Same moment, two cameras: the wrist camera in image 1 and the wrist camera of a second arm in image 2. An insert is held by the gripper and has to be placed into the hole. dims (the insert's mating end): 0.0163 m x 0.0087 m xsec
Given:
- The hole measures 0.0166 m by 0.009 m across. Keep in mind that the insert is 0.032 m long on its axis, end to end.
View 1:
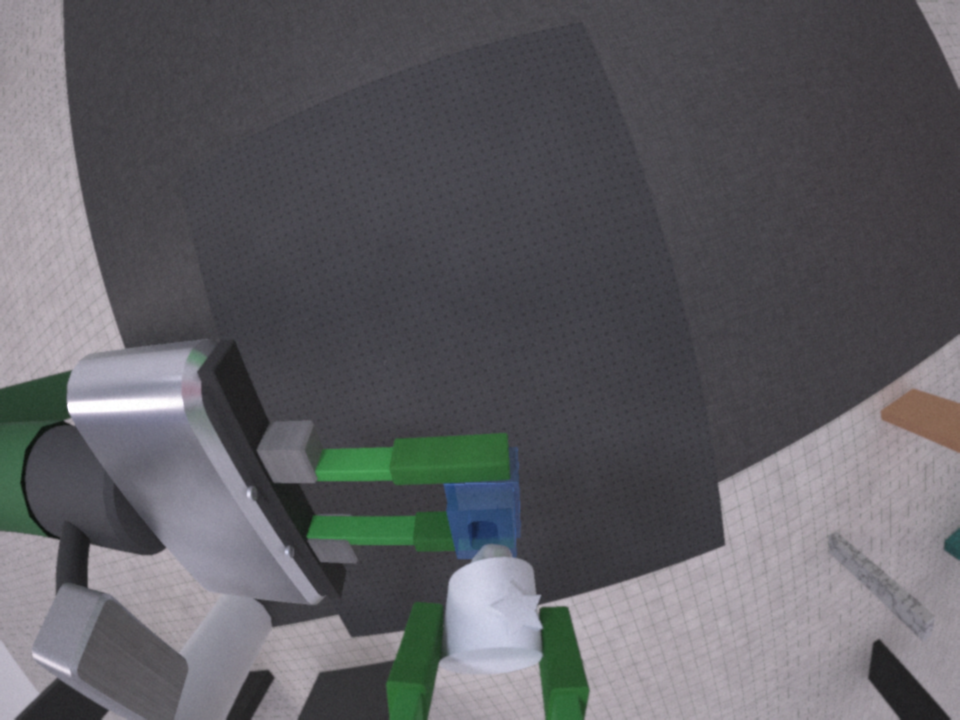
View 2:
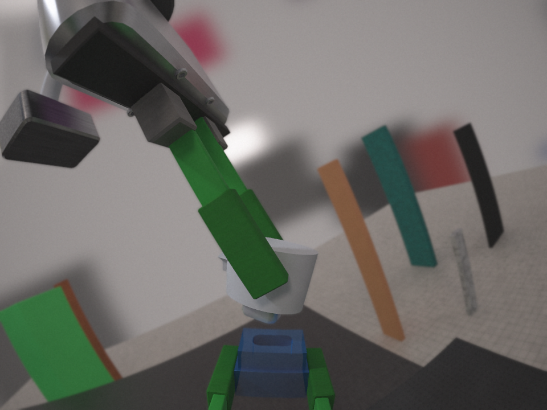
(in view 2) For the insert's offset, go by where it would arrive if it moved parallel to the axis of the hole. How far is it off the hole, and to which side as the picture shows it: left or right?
5 mm to the left
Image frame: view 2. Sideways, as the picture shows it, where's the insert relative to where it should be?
Too far left
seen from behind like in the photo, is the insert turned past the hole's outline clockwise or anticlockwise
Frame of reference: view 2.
clockwise
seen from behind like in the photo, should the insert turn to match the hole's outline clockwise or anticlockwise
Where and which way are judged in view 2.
anticlockwise
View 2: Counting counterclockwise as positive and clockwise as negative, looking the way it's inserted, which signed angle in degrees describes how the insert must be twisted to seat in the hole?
24°
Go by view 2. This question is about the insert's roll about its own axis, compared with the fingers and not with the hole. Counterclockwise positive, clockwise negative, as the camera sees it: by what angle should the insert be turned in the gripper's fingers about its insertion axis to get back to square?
20°
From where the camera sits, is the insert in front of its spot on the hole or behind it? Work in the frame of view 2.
behind
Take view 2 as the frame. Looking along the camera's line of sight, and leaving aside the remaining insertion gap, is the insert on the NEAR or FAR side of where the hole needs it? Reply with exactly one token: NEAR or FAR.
FAR
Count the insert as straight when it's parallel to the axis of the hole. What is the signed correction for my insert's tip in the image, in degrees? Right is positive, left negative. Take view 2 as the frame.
7°
